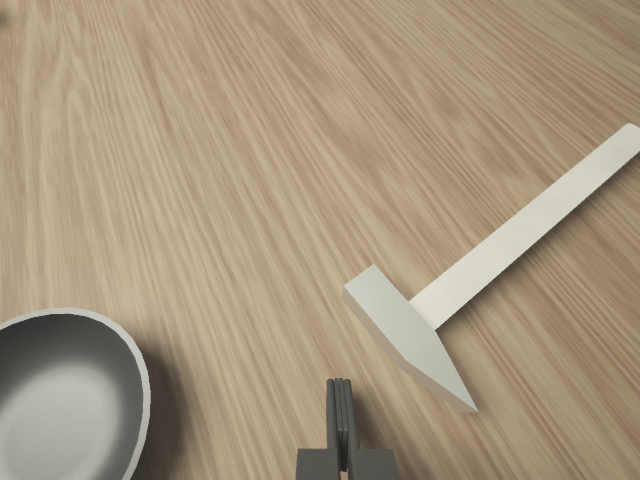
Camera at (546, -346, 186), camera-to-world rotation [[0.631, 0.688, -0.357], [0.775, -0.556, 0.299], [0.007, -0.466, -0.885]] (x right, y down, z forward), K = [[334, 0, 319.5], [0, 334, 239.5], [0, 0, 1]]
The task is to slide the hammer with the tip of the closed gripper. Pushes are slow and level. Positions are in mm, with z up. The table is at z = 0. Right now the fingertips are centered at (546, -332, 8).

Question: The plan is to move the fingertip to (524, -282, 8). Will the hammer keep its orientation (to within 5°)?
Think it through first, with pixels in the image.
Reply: The push goes from (338, 395) to (381, 298).
In the image, it goes mostly up.
The center of mass is at (422, 308).
The push's line passes left of the center of mass.
Pushing up, left of the center of mass, turns it clockwise.
Answer: No.

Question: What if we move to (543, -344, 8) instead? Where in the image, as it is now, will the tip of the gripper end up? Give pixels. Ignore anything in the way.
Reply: (316, 408)

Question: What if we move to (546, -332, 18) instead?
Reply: (339, 394)

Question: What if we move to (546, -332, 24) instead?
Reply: (340, 393)

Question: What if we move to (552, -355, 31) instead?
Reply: (307, 445)
